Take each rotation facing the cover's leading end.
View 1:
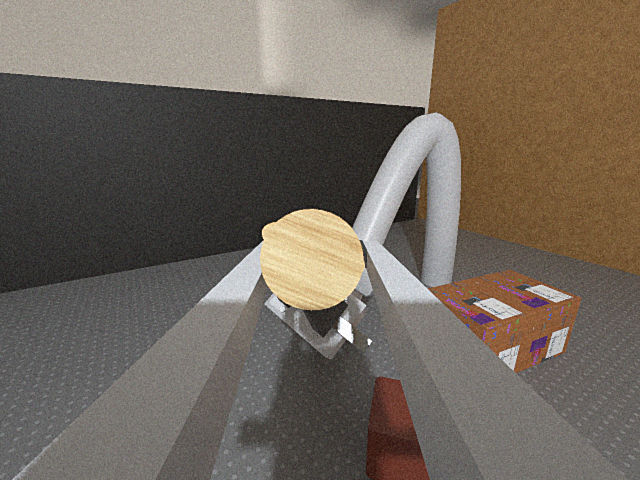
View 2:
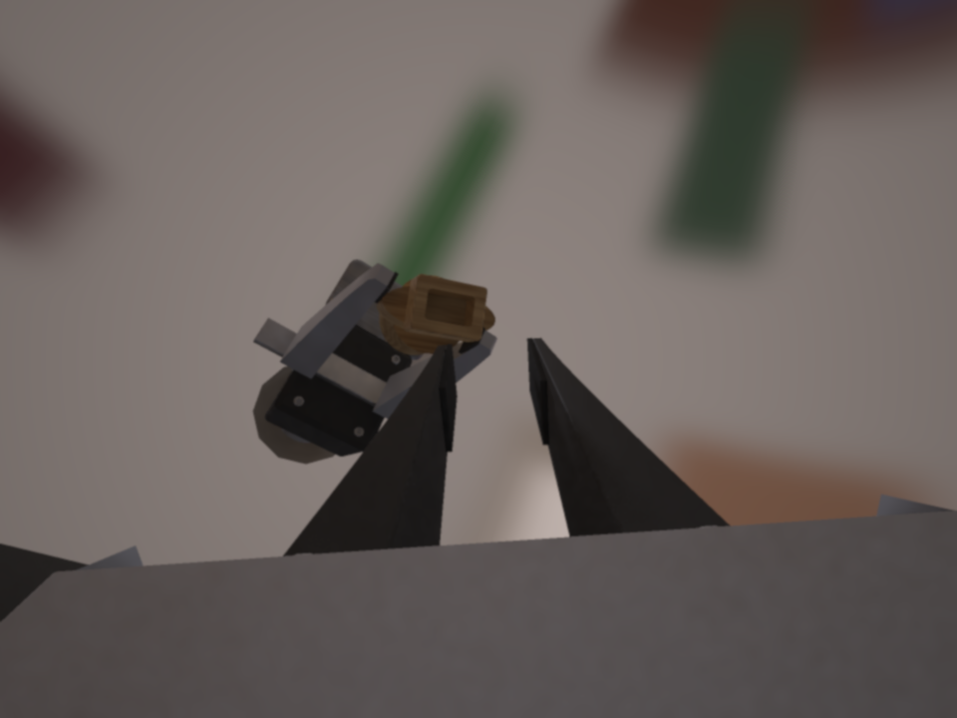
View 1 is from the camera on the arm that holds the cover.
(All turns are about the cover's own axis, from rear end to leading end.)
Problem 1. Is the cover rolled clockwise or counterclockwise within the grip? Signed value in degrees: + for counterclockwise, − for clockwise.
21
